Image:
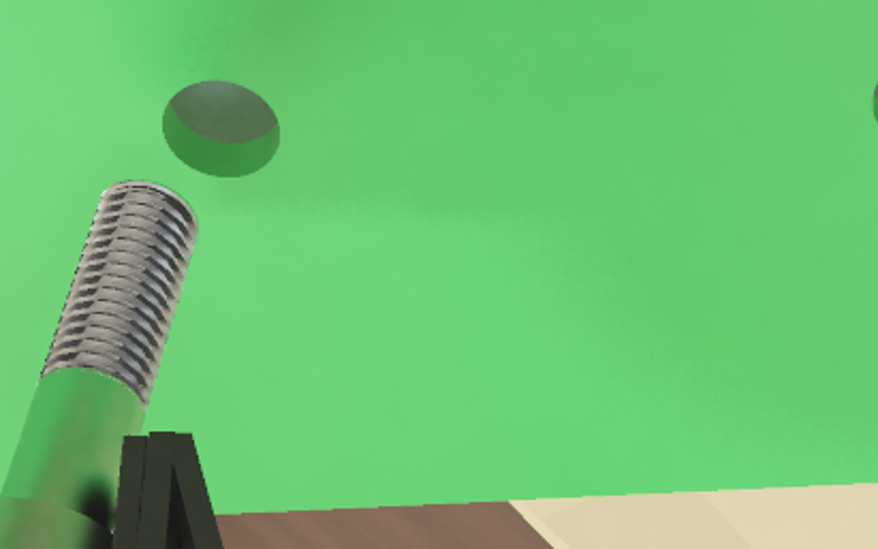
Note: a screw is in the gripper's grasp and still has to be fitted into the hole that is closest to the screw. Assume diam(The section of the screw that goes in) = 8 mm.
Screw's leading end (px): (149, 215)
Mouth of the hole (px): (221, 130)
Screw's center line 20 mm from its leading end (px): (89, 408)
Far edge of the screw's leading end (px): (145, 250)
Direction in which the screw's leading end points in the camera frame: [0.08, -0.81, 0.58]
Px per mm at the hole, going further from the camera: 10.1
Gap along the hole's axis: 10.6 mm
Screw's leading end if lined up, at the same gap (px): (209, 213)
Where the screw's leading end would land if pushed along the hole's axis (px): (163, 132)
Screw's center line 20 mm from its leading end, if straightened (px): (119, 397)
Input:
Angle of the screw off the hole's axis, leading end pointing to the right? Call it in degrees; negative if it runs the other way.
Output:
5.5
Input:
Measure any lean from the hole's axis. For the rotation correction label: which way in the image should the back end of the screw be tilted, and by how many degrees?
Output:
Right, 5.5°
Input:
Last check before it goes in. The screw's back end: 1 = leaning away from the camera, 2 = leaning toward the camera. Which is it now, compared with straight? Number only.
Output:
1
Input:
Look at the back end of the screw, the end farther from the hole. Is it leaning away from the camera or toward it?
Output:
Away
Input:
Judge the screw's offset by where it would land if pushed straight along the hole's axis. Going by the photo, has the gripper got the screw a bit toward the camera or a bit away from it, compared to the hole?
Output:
A bit away from the camera, 1.4 mm.
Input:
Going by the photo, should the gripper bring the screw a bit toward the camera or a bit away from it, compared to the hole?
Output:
A bit toward the camera, 1.4 mm.
